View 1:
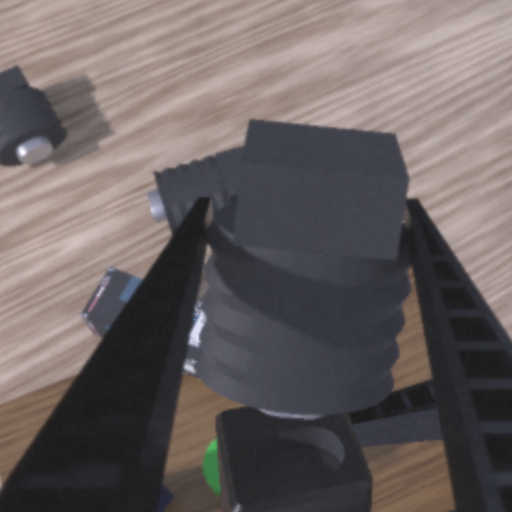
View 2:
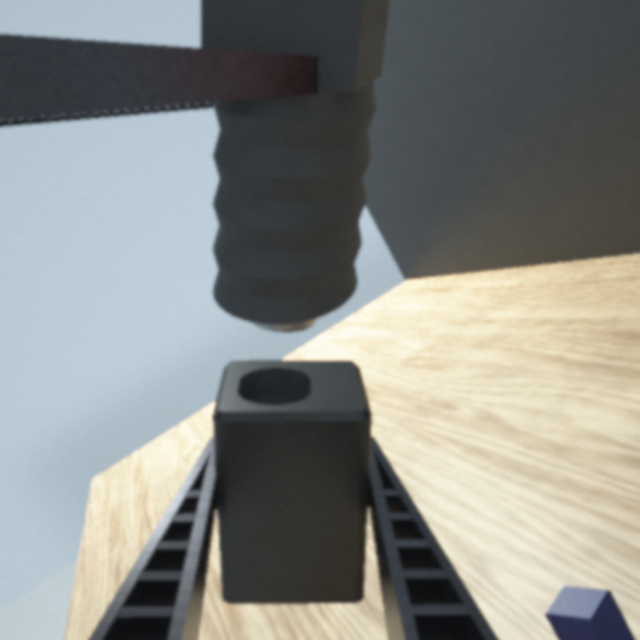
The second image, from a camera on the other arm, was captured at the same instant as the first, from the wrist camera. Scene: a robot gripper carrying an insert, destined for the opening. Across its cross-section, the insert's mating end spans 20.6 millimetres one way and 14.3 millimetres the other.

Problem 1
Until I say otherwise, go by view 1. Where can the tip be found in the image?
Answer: [293, 397]

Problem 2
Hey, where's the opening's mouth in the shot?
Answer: [298, 454]

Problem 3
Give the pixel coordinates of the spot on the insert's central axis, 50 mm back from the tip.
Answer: [317, 200]

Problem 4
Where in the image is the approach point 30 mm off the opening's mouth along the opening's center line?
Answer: [298, 355]

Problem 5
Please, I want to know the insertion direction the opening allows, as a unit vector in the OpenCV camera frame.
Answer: [-0.01, 0.89, 0.45]

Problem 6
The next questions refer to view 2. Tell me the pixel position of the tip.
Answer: [285, 313]

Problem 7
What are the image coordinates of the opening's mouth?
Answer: [274, 385]

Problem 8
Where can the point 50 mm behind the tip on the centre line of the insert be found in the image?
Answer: [301, 41]

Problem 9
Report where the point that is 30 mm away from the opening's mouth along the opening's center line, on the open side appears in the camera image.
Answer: [272, 243]

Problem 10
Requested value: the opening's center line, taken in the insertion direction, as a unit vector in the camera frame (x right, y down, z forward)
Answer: [0.00, 0.92, 0.39]

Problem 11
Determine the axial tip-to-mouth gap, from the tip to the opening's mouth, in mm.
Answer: 16 mm

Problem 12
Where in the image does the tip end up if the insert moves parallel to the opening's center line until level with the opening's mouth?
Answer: [286, 384]

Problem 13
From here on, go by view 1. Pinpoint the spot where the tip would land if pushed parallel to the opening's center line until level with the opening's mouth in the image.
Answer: [293, 446]

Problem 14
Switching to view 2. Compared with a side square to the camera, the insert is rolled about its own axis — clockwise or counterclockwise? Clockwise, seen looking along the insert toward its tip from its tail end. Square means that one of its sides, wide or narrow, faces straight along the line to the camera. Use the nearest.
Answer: Clockwise

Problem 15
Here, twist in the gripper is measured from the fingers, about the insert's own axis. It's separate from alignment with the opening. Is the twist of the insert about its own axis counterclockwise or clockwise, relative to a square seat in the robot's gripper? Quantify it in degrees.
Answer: 0°

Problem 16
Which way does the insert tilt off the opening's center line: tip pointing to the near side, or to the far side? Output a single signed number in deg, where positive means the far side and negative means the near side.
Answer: 7

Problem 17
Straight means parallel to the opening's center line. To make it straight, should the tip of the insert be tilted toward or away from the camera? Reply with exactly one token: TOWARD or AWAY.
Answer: TOWARD

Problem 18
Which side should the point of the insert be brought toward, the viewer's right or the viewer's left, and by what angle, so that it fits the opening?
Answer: The viewer's right, 3°

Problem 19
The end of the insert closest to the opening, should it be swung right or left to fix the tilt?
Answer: It should be swung right.

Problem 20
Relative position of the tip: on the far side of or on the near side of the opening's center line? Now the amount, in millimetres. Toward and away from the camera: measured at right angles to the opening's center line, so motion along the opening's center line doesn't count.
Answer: Far side, 1 mm

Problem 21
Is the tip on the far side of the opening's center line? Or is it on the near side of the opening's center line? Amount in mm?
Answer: Far side, 1 mm

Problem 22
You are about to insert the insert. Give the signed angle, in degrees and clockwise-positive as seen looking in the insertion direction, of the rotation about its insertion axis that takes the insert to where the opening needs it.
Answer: -14°

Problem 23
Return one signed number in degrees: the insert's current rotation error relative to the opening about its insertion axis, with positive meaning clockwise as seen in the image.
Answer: 14
